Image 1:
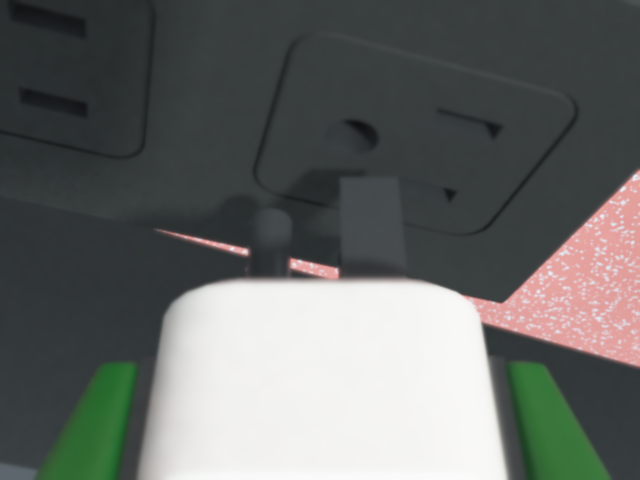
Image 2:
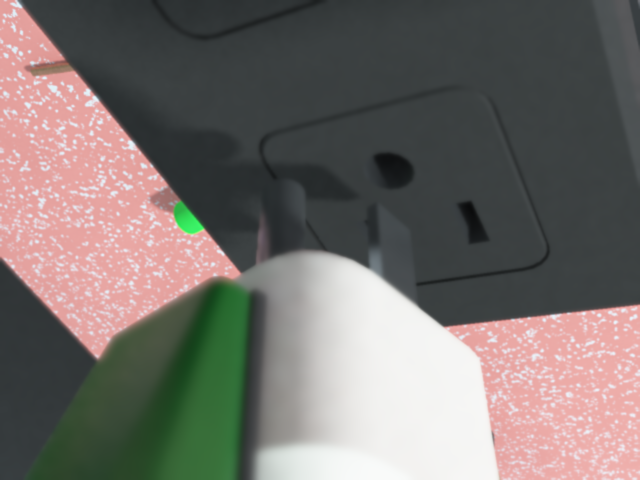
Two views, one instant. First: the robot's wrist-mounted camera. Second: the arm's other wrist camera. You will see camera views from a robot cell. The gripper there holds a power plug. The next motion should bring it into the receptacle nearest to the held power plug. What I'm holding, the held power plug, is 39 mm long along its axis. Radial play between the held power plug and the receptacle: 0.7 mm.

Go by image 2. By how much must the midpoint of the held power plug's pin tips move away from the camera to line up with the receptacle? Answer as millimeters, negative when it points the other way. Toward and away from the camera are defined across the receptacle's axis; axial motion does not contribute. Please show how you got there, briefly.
Image 2: tip at (318, 218), receptacle at (407, 204)
Image 1: tip at (322, 219), receptacle at (401, 149)
Let g be the gap along the axis, d the offset away from image 2's camera, and s the offset to the right in image 2
s ≈ -10.1 mm
In image 2 it looks 3.1 mm out along the axis: 0.73 g + 0.68 d + 0.05 s = 3.1
In image 1 it looks -8.8 mm across the axis (right is positive): 0.66 d + 0.75 s = -8.8
Solving: g = 6.7 mm, d = -1.9 mm
So: +1.9
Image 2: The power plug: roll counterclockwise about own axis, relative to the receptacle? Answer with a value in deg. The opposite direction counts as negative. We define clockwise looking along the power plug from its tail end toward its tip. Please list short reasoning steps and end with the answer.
Across its tip, its midline runs from (273, 244) to (366, 190)
Matched to the receptacle, that would run from (264, 236) to (374, 199)
So it's rolled about 15° counterclockwise
So: +15
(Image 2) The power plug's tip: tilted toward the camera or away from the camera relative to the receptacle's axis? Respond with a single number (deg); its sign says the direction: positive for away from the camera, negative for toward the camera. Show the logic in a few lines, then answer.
If it were straight, the power plug would be seen about 49° from end-on
It's seen about 47° from end-on
Its tail end leans 49 - 47 = 2° toward the camera, so its tip points away from the camera
So: +2
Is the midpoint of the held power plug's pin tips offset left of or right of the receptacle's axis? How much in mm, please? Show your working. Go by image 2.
Tip at (318, 218), receptacle at (407, 204)
Gap along the axis ≈ 6.7 mm
Pushed straight in, it lands at (328, 178)
Its miss has a component of 82.4 px left
Scale that way ≈ 8.19 px/mm
Offset = 82.4 / 8.19 = 10.1 mm
So: Left, 10.1 mm
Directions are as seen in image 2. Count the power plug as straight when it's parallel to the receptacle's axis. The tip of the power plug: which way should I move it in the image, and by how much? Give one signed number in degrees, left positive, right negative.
-10°
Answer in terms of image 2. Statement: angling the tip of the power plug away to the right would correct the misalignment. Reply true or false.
true
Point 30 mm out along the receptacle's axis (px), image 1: (387, 399)
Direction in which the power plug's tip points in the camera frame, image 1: [0.00, -0.75, 0.67]
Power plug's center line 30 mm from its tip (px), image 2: (316, 461)
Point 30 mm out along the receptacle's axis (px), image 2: (372, 426)
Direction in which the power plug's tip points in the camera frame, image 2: [0.00, -0.75, 0.67]
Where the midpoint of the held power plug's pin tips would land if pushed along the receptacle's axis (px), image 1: (327, 174)
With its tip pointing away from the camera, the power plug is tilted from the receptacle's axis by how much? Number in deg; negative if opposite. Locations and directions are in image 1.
+9
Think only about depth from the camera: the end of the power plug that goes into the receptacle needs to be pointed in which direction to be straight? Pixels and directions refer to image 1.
Toward the camera
